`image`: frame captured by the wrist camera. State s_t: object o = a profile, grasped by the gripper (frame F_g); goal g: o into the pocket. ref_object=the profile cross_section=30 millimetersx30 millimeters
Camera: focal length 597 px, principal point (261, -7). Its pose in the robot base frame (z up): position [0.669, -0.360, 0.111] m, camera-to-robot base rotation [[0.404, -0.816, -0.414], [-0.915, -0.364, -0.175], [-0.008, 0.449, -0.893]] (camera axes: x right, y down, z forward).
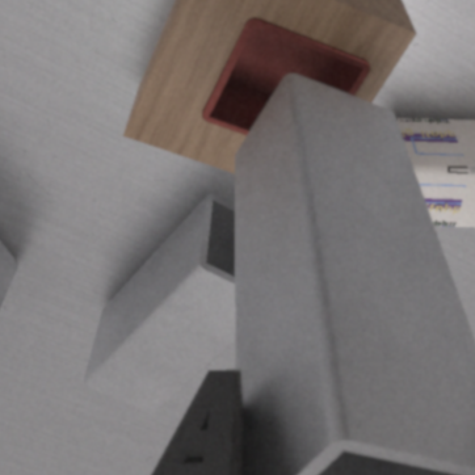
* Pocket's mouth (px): (284, 93)
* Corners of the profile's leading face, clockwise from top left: (287, 70), (398, 113), (335, 194), (231, 159)
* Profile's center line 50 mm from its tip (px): (347, 339)
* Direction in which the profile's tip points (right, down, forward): [-0.04, -0.48, 0.87]
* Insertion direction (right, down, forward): [0.01, -0.45, 0.89]
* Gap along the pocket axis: 13 mm
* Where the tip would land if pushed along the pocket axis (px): (310, 104)

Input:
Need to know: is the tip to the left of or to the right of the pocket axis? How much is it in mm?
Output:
Right, 7 mm

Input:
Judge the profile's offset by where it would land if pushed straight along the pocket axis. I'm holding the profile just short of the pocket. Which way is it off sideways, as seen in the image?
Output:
Right.

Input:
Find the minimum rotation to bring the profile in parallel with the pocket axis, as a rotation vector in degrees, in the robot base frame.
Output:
[-3, 1, 0]

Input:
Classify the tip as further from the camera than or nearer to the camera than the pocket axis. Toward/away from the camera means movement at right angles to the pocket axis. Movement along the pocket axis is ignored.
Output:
Further

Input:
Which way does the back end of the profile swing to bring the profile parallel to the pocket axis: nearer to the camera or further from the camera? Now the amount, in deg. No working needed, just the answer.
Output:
Nearer, 2.4°

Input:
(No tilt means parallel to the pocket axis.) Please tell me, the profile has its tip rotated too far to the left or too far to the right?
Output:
Too far to the left.

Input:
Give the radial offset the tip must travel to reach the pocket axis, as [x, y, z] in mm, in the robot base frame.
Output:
[0.5, 7.7, 0.0]

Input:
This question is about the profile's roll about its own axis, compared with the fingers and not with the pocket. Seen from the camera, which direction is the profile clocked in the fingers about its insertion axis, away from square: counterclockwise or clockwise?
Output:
clockwise

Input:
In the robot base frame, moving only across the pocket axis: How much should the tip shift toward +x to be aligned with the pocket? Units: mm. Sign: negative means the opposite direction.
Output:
1

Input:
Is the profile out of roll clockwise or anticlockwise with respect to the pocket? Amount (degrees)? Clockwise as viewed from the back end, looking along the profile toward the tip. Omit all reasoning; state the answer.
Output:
Clockwise, 2.7°

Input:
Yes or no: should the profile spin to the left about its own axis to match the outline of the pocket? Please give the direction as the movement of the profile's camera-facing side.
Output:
Yes
